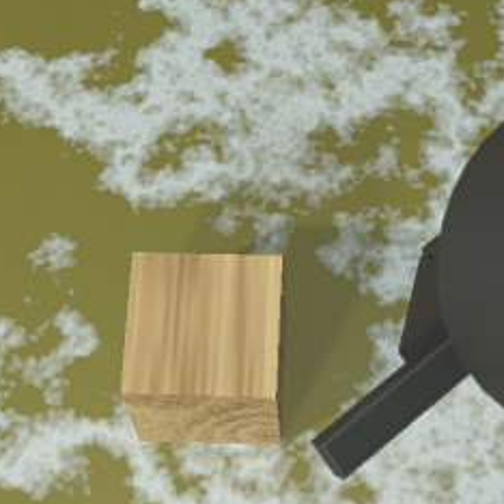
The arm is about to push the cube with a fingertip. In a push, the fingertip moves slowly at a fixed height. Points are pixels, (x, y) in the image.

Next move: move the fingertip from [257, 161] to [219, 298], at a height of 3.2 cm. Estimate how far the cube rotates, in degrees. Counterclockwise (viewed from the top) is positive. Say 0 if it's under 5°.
0
